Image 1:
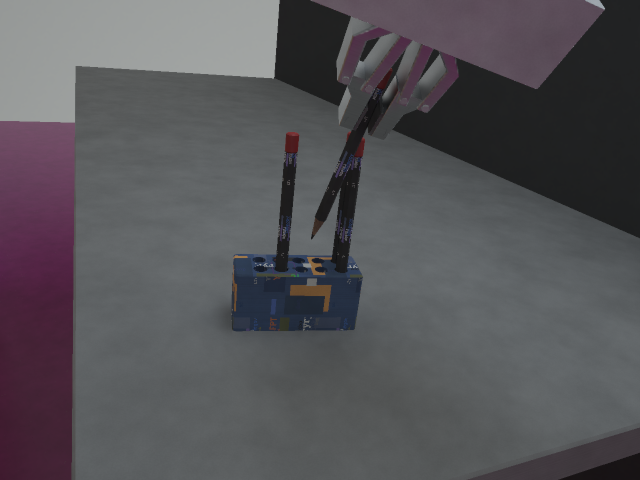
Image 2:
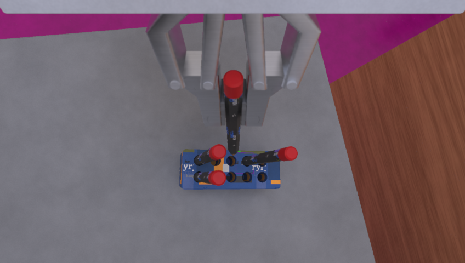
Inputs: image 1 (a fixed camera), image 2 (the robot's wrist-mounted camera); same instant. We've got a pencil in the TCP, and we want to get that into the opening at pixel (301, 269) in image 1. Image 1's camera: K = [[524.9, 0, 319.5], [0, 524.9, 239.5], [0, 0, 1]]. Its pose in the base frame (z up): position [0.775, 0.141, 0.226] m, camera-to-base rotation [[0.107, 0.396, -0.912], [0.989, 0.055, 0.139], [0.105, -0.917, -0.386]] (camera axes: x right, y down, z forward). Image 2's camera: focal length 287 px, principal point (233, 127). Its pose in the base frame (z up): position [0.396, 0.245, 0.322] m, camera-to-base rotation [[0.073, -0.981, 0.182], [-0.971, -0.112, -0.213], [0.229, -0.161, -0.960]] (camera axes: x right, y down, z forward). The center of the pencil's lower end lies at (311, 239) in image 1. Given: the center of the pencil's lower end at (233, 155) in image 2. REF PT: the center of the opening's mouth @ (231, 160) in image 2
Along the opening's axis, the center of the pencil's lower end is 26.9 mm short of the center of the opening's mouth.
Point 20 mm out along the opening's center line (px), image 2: (236, 159)

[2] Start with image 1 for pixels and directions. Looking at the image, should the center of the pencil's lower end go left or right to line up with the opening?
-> Left

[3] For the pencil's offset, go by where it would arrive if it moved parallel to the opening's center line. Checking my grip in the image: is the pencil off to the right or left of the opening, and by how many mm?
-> Right, 5.1 mm
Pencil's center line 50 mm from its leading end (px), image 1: (336, 181)
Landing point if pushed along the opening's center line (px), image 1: (307, 271)
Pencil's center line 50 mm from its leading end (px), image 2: (233, 137)

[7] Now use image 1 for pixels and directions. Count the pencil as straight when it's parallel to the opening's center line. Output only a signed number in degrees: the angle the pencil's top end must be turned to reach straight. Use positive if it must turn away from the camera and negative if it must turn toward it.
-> 8.4

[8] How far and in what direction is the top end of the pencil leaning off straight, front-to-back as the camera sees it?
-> 8.4° toward the camera
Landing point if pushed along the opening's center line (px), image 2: (227, 157)

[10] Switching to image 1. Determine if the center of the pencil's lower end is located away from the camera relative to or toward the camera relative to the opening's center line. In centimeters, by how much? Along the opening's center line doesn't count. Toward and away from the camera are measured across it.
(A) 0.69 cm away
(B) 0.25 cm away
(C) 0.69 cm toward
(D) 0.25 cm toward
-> D
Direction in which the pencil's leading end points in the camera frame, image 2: [0.00, 0.35, 0.94]

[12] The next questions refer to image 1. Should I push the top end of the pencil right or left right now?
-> Left
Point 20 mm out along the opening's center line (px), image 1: (303, 245)
